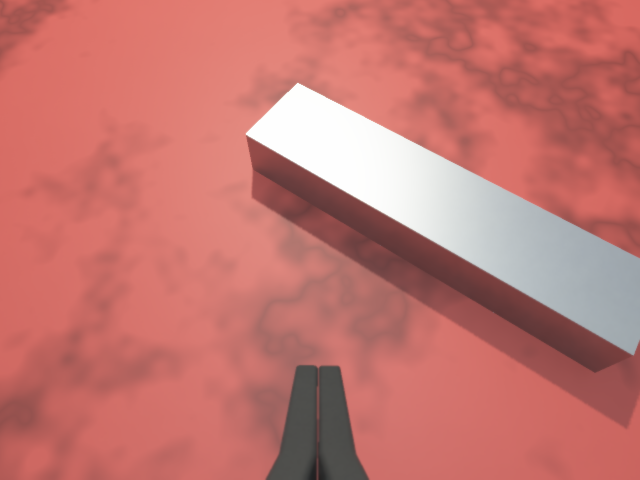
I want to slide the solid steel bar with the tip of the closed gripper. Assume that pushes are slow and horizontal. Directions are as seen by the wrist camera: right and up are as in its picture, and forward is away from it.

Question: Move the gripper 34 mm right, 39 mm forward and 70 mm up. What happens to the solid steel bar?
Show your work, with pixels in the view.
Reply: The push goes from (318, 382) to (417, 141).
In the view, it goes mostly up.
The center of mass is at (431, 213).
The push's line passes left of the center of mass.
Pushing up, left of the center of mass, turns it clockwise.
Answer: It slides, and turns clockwise by about 35° (seen from above).
